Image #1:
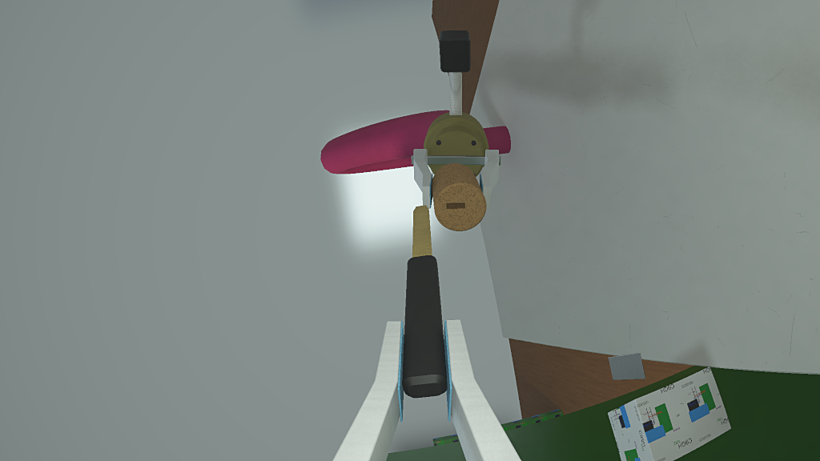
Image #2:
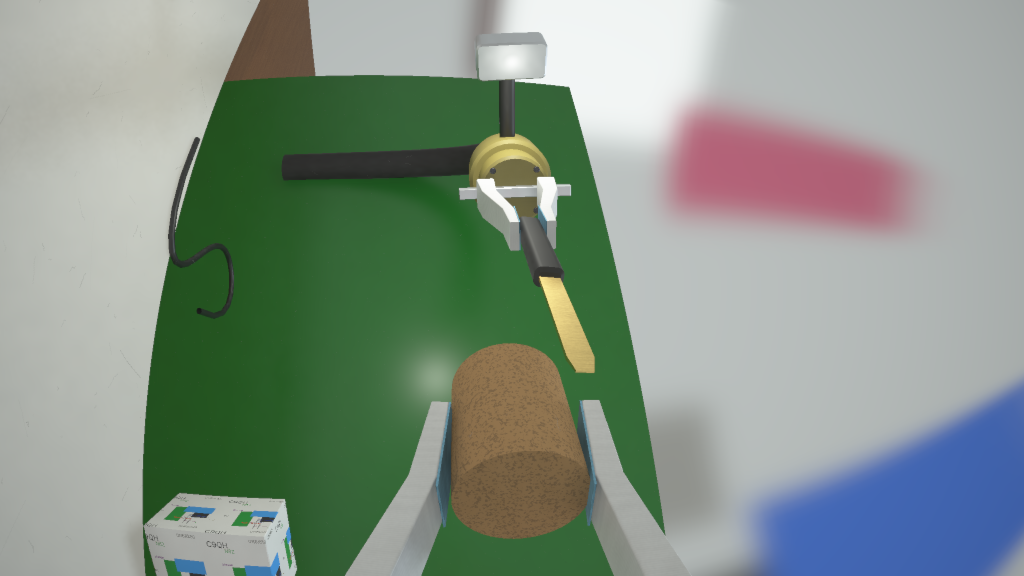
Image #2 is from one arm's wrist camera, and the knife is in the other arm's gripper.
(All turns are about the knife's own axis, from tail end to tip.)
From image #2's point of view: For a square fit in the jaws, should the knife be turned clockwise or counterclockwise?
Counterclockwise

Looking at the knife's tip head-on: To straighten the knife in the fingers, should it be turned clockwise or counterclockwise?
Counterclockwise

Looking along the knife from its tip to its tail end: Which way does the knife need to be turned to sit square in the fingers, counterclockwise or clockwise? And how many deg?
8° counterclockwise
